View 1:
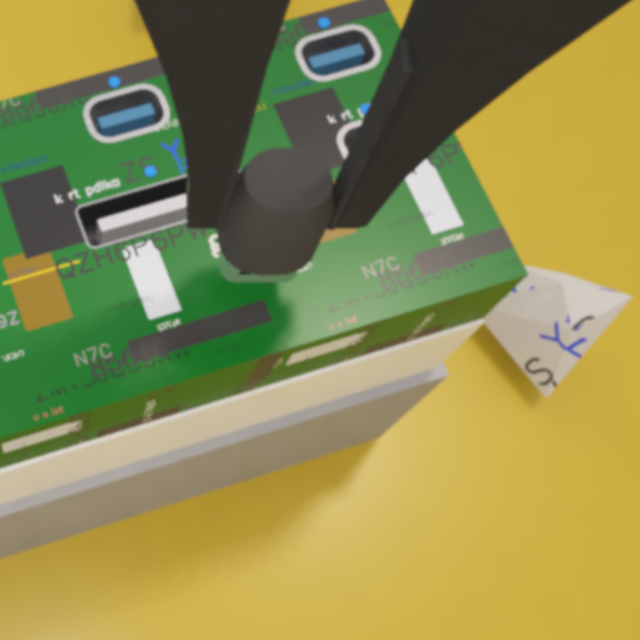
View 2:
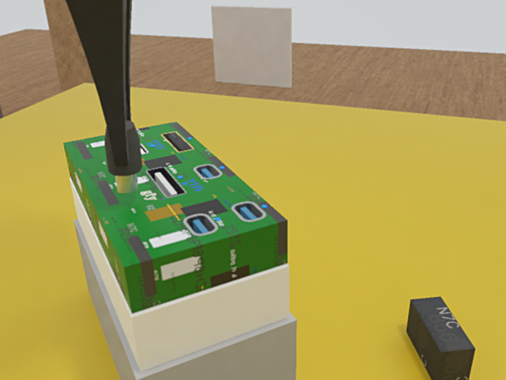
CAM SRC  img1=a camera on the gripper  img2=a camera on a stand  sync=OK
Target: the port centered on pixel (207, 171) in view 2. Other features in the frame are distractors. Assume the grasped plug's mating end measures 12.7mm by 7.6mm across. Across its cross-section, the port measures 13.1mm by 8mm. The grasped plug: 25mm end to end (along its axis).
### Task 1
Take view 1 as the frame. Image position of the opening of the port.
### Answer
(126, 113)

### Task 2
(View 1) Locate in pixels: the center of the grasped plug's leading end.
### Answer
(258, 262)

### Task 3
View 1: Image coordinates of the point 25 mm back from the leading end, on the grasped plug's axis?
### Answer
(288, 180)

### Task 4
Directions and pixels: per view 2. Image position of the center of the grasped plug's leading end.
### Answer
(127, 186)

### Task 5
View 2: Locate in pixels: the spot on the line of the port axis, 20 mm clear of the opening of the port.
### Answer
(204, 128)

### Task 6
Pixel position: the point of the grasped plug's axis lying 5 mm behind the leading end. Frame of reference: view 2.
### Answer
(126, 175)

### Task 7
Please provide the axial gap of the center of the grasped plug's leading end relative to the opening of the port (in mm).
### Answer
6 mm

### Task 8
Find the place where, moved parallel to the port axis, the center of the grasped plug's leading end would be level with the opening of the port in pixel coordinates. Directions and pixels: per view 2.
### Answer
(130, 200)

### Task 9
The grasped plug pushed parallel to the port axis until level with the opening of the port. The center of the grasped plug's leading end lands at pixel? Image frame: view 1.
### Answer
(251, 278)

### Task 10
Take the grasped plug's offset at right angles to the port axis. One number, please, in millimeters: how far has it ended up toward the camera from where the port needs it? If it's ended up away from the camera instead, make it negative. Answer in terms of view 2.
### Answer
+19 mm

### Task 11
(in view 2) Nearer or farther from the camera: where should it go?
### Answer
farther

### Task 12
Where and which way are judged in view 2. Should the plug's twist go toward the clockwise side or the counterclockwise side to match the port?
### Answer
counterclockwise

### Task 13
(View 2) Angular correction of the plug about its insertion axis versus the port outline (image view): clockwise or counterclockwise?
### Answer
counterclockwise
